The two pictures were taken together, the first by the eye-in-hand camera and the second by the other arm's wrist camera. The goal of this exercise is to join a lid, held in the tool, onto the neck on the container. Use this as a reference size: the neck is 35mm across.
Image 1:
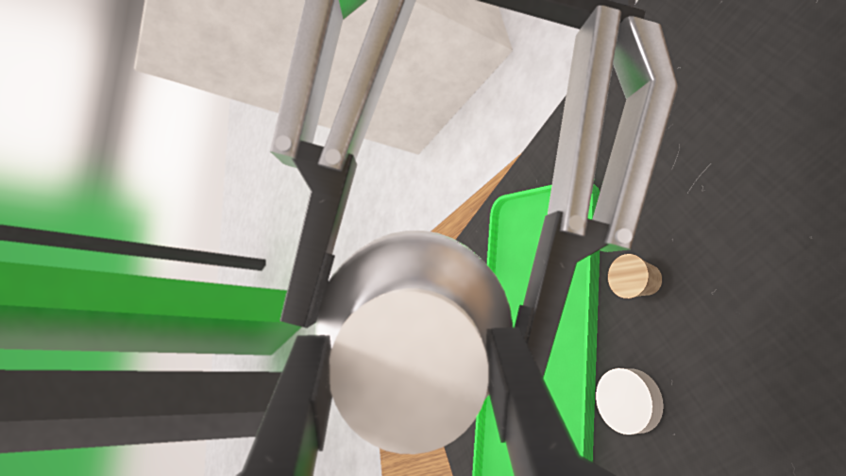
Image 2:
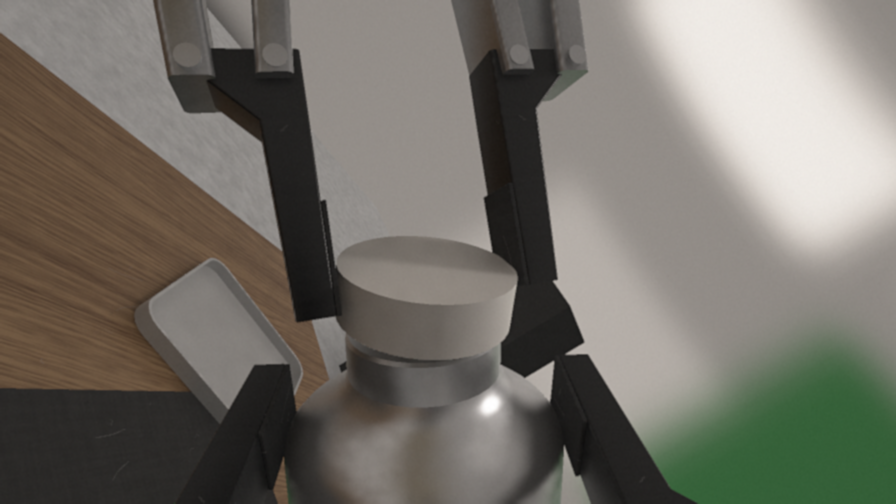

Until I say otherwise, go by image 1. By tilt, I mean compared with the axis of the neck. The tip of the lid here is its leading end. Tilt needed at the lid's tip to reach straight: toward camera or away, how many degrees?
Toward, 6°
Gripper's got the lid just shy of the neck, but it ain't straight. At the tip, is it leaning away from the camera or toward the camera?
Away
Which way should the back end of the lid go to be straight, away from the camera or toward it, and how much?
Away from the camera, 6 degrees.
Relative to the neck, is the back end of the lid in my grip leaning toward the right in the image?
No
